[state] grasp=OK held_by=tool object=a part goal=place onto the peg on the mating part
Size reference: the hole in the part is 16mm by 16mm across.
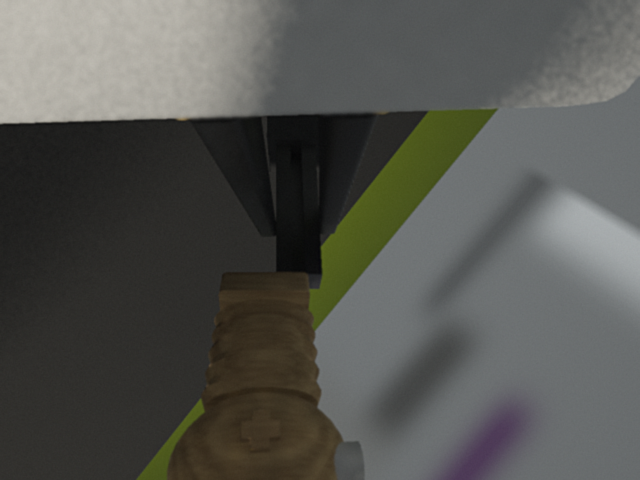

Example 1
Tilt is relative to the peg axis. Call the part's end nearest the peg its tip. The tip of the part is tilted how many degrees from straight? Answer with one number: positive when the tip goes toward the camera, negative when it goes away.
-28°

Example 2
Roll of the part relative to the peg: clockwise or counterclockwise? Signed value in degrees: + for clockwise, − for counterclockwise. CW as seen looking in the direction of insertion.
3
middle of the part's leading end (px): (265, 301)
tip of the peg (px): (298, 282)
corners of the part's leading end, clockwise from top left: (221, 271), (308, 271), (303, 327), (226, 329)
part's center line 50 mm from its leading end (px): (260, 460)
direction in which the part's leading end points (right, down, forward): [-0.09, -0.60, 0.80]
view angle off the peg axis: 71°
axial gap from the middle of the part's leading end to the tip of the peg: 6.4 mm
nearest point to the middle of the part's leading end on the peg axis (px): (299, 300)
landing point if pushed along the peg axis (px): (265, 283)
